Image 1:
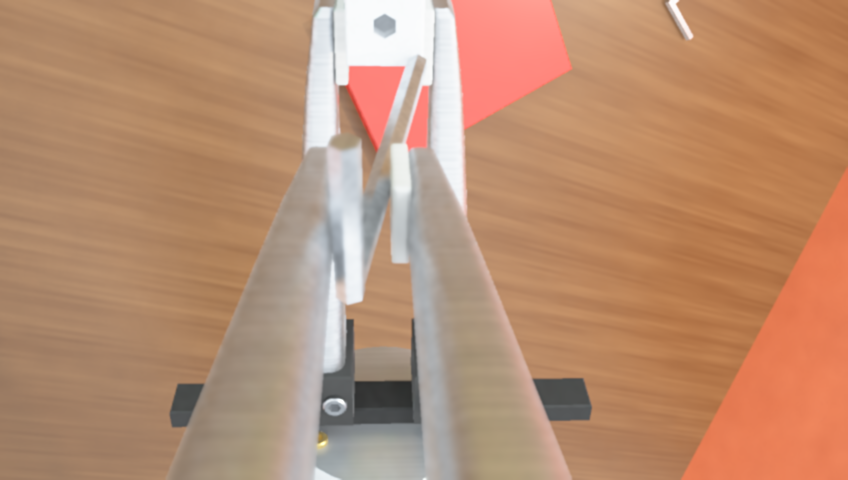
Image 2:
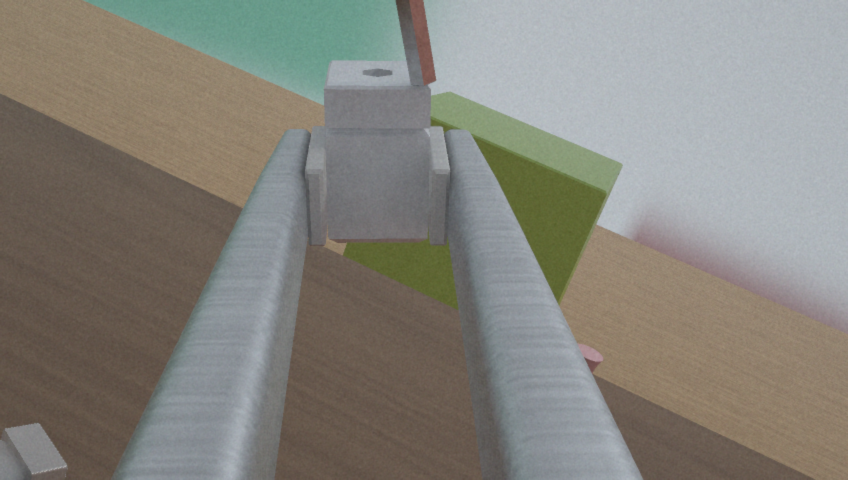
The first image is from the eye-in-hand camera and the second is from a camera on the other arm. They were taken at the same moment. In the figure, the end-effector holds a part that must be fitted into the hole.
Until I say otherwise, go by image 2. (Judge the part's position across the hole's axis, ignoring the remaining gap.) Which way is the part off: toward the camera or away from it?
Toward the camera, 6.5 mm.
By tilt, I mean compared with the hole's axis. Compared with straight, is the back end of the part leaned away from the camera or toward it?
Toward the camera
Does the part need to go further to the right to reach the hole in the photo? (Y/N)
N
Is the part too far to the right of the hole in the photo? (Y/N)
Y
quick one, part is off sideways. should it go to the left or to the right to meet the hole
to the left
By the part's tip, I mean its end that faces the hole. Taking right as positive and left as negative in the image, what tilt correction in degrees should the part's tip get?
-10°
